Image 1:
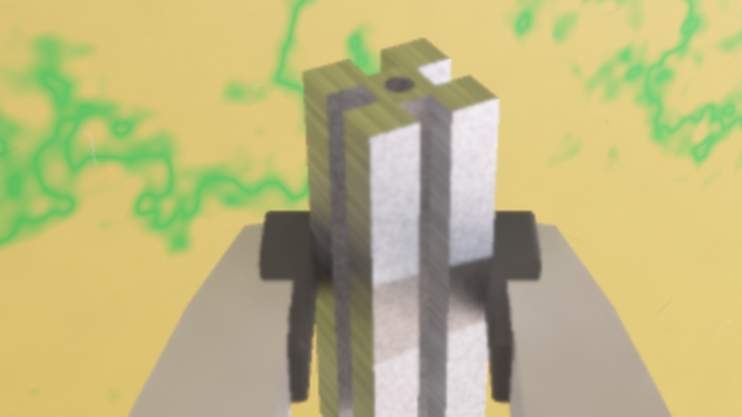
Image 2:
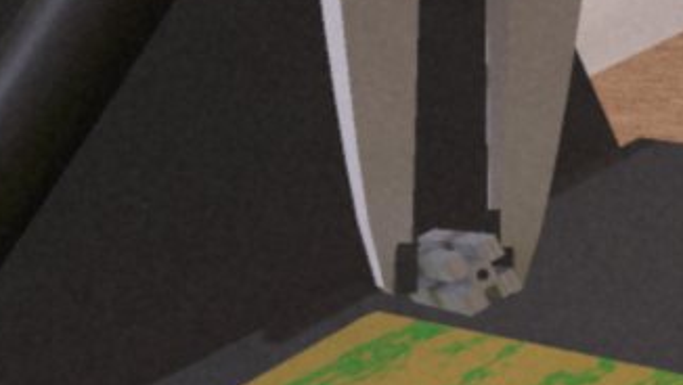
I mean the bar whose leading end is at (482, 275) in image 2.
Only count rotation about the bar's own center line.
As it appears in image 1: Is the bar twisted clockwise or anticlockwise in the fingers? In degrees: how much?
29.8° anticlockwise
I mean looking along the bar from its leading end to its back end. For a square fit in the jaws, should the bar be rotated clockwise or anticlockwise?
clockwise
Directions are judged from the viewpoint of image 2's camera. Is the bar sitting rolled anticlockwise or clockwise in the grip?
anticlockwise
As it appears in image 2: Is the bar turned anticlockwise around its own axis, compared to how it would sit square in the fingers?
yes
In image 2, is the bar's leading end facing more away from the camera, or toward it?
toward
